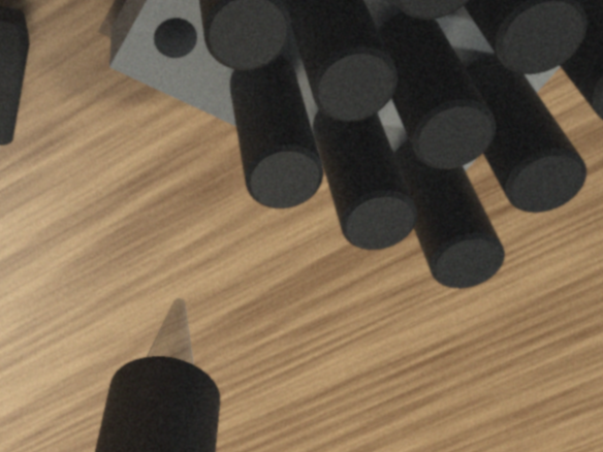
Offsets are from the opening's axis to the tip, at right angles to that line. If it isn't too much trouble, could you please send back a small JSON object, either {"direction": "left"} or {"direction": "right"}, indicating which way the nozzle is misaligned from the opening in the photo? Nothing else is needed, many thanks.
{"direction": "left"}

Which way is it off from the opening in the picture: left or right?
Left

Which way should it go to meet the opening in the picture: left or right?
Right

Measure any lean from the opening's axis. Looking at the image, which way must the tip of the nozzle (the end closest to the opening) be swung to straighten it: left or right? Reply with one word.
left

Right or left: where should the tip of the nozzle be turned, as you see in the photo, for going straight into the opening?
left

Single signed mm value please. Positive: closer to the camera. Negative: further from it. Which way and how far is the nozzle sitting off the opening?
-3

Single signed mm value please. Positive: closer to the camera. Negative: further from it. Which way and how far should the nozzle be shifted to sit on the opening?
3
